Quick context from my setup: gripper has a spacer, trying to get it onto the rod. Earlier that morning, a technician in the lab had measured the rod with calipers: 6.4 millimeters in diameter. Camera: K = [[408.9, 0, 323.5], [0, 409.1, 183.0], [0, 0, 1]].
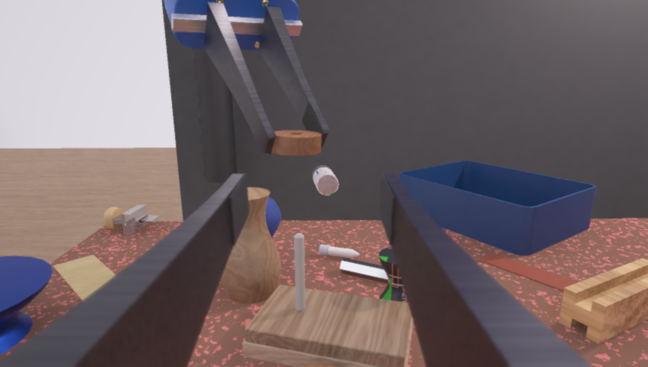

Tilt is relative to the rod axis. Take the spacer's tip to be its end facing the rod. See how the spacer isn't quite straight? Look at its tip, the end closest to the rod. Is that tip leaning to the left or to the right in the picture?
Left

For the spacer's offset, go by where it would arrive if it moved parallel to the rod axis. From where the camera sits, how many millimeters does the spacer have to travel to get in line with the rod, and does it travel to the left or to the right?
1.0 mm, to the right

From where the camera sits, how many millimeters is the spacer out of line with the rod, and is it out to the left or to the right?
1.0 mm, to the left

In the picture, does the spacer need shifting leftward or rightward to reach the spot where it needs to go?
It needs shifting rightward.
